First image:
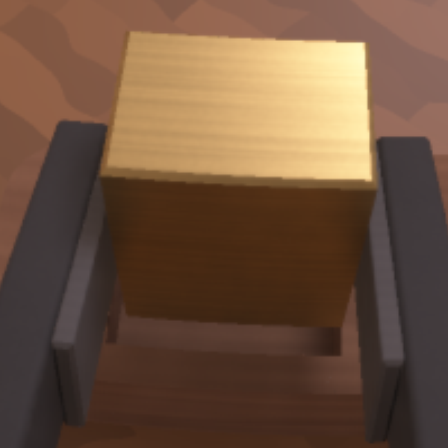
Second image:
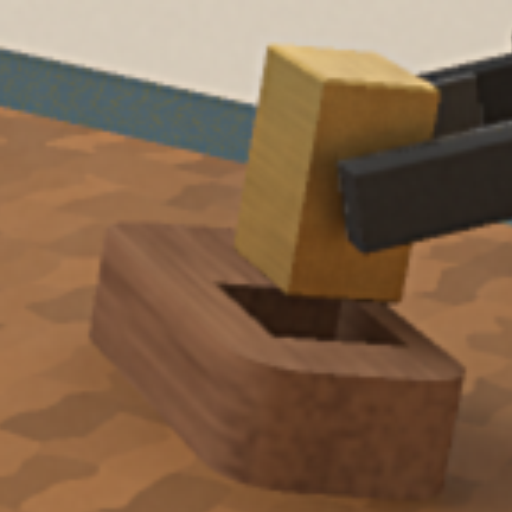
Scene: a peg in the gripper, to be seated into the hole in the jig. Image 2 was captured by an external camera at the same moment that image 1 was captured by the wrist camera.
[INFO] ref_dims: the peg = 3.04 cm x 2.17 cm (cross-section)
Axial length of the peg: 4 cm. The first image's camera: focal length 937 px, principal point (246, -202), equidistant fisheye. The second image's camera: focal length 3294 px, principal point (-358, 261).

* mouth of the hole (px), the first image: (227, 277)
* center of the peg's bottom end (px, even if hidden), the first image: (237, 261)
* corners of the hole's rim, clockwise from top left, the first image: (126, 200), (339, 211), (341, 356), (105, 343)
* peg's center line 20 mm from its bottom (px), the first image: (240, 193)
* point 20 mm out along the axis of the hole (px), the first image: (228, 214)
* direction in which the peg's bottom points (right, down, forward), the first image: [-0.02, 0.83, 0.56]
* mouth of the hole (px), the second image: (309, 314)
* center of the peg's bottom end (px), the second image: (315, 278)
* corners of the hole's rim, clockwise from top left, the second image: (213, 282), (343, 292), (410, 347), (273, 337)
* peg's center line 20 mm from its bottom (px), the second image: (333, 172)
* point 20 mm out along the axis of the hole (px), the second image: (328, 209)
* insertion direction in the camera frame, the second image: [-0.12, 0.96, 0.26]
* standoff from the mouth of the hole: 6.5 mm
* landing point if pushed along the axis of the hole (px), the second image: (309, 311)
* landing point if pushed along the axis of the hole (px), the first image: (237, 280)
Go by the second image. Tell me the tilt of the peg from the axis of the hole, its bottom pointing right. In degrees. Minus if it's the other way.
0
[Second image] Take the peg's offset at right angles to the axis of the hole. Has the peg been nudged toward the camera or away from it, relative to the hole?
Away from it
